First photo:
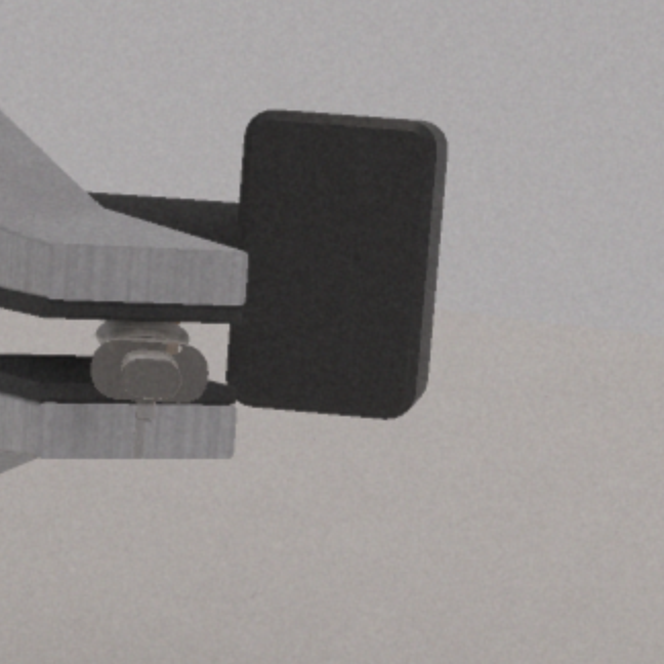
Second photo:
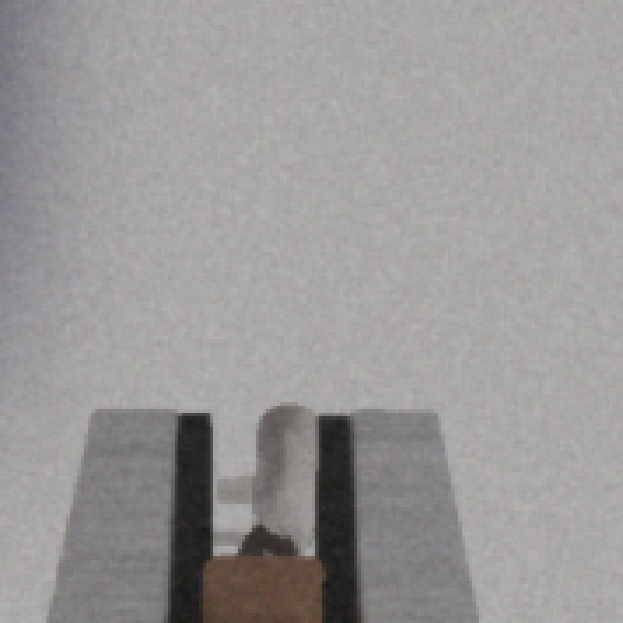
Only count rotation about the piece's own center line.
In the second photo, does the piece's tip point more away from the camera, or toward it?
away

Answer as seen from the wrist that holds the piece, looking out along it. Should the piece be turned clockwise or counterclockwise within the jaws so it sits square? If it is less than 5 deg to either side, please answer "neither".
neither
